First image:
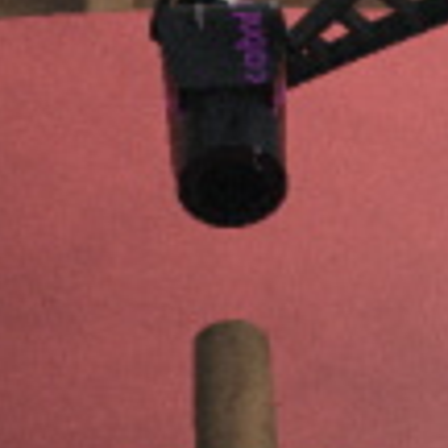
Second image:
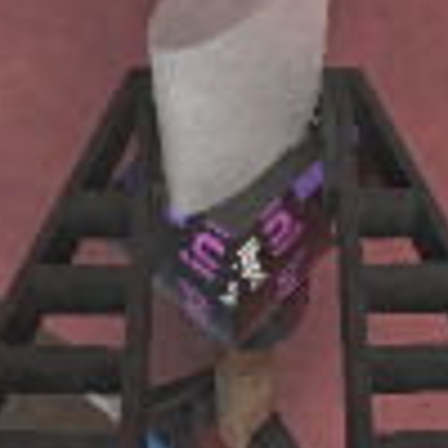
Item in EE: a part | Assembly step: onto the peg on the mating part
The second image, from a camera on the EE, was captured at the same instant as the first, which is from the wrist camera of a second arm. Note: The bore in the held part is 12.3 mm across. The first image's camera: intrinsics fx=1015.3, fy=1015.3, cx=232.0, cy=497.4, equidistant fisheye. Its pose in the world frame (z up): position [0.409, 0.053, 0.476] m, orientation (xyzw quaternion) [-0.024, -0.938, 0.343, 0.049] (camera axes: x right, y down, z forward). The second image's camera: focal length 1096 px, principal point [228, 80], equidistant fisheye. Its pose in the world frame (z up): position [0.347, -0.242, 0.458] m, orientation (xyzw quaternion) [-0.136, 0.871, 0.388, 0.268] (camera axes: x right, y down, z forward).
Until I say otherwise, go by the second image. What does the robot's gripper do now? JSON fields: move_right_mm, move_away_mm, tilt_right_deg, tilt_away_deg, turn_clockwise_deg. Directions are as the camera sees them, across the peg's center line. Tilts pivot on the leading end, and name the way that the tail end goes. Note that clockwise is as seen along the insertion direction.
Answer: {"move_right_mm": -0.1, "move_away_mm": 2.4, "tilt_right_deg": 1, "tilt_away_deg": 0, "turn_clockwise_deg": 0}
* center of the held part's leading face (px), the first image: [232, 187]
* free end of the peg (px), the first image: [230, 336]
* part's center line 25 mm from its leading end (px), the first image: [226, 106]
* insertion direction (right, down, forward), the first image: [0.04, 0.83, -0.56]
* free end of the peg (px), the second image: [245, 357]
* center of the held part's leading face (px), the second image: [247, 295]
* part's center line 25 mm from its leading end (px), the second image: [246, 219]
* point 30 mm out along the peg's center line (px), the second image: [246, 289]
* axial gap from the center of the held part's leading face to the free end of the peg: 33.2 mm
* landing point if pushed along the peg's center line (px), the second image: [245, 369]
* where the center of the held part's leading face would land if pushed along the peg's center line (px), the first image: [240, 327]
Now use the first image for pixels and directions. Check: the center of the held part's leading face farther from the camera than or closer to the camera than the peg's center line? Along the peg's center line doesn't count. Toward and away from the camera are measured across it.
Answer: closer
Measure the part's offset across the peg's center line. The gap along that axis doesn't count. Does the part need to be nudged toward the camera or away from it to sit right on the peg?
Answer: Away from it
